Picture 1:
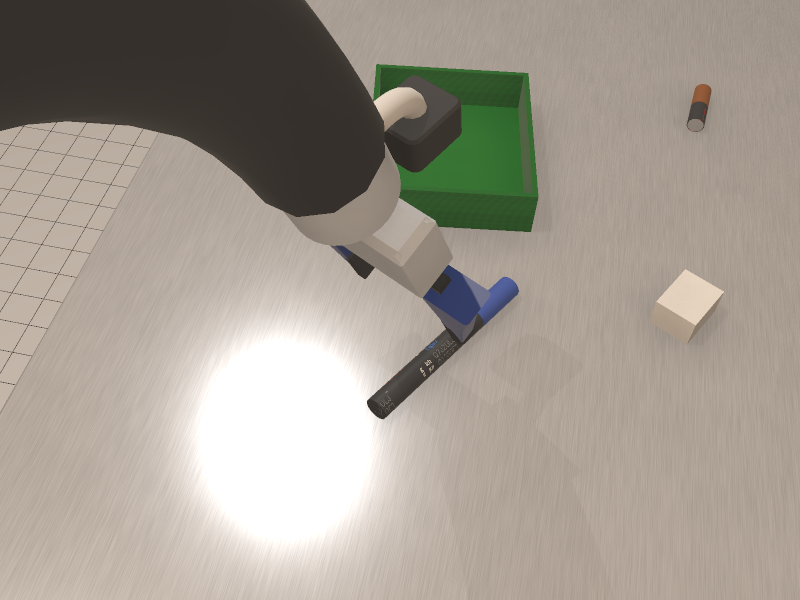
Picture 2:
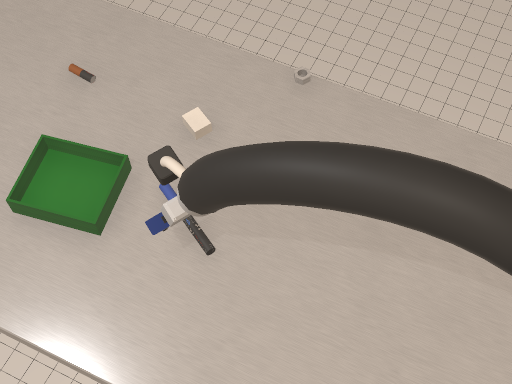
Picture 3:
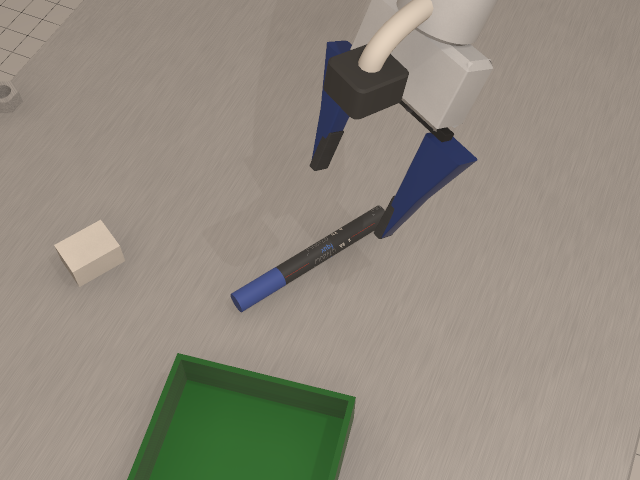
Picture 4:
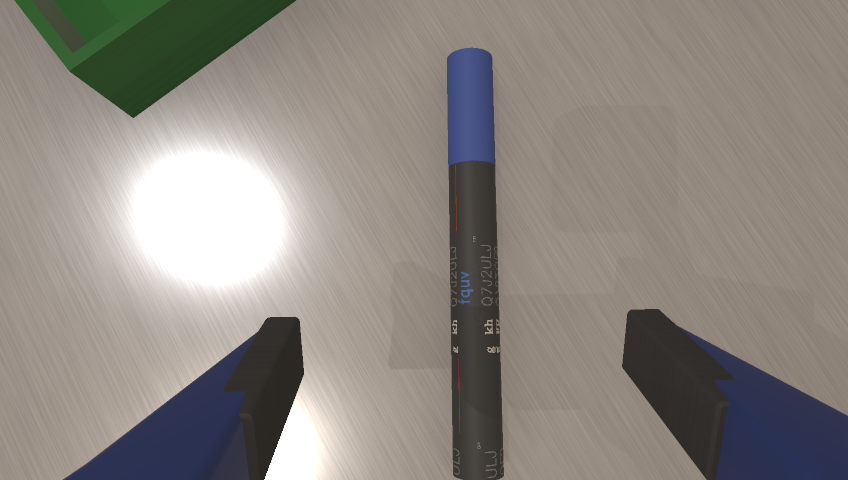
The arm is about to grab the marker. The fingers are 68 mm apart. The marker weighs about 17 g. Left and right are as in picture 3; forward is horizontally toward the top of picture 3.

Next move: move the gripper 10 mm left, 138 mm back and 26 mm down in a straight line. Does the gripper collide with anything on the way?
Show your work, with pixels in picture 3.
Path of the gripper's tip: (349, 199) to (337, 393)
Height above the table: 71 mm to 45 mm
Nothing is in the way.
Answer: No
